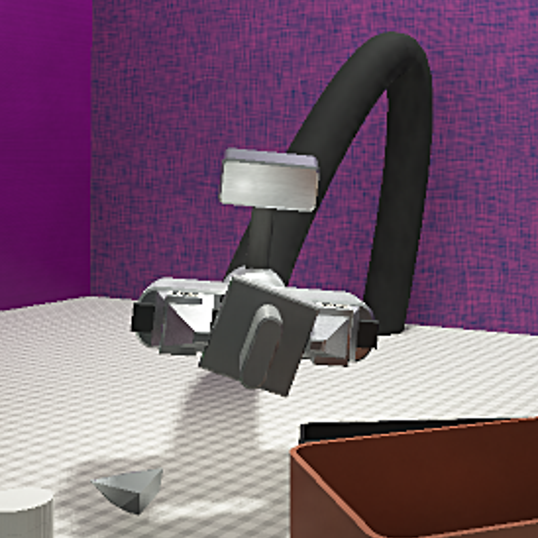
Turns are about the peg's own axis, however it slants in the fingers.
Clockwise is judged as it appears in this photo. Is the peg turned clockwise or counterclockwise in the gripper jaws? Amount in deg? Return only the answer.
Clockwise, 15°
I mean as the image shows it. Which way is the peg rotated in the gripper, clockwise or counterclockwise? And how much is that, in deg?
Clockwise, 15°
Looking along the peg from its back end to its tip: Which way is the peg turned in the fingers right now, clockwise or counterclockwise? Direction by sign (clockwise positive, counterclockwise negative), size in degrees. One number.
-15
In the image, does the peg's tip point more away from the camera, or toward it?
Toward
